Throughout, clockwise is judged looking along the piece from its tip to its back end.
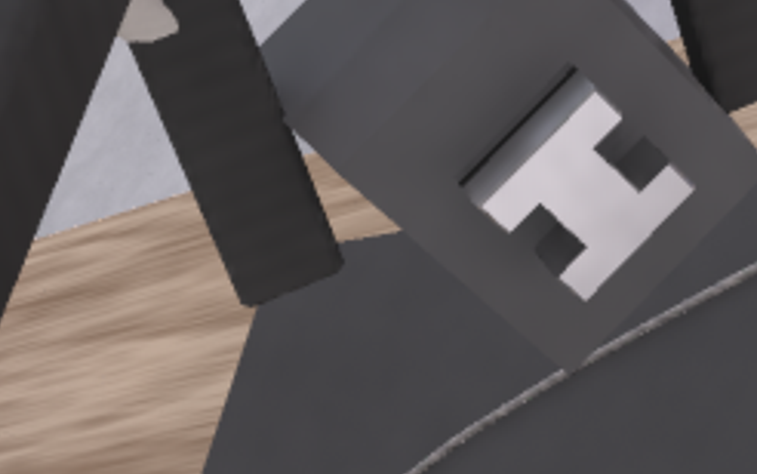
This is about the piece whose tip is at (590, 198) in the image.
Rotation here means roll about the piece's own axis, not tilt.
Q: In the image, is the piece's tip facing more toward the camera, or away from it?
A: toward

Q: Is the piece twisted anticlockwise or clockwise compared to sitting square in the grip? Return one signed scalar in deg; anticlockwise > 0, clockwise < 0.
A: +25

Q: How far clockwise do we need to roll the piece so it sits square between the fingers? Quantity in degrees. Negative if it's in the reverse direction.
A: +25
